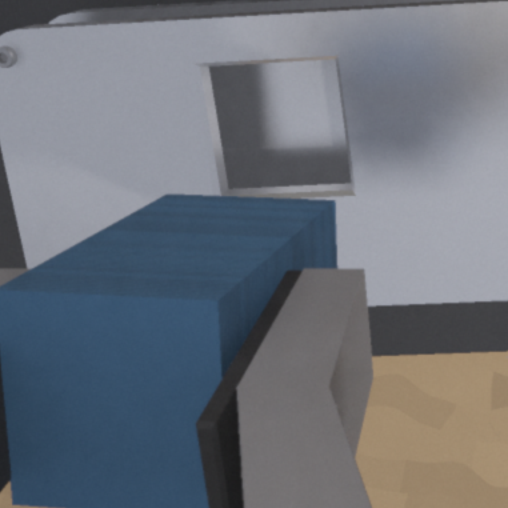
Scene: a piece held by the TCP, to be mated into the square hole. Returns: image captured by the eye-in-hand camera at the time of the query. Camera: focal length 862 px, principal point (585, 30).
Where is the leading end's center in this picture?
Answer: (254, 280)
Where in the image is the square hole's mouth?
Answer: (275, 130)
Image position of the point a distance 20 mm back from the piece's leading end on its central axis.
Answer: (187, 339)
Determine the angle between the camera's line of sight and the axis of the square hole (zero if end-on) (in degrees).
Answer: 29
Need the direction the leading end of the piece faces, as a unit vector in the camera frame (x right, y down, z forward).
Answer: [0.09, -0.13, 0.99]
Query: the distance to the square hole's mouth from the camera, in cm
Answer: 19.2 cm
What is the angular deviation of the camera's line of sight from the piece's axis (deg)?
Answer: 34
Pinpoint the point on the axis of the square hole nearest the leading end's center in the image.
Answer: (173, 215)
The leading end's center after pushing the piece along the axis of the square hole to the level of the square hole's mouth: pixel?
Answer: (336, 182)
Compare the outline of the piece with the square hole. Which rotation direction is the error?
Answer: Clockwise
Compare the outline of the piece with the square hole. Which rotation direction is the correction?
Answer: Counterclockwise
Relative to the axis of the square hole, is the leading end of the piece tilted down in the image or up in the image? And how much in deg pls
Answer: 5° down
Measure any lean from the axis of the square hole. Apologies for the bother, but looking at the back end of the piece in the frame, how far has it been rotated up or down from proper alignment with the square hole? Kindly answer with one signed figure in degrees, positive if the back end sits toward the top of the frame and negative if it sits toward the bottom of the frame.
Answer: +5°
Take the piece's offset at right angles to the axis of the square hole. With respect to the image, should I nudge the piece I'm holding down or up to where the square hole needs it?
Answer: up
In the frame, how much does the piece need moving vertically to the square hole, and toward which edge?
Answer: 11.2 mm, toward the top edge
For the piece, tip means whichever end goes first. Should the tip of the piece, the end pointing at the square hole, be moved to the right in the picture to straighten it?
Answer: No
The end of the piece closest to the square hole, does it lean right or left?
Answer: It leans right.
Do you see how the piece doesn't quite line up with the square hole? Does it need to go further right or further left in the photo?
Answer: It needs to go further left.
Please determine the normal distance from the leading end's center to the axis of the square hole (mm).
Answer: 16.6
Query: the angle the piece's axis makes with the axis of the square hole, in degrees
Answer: 6
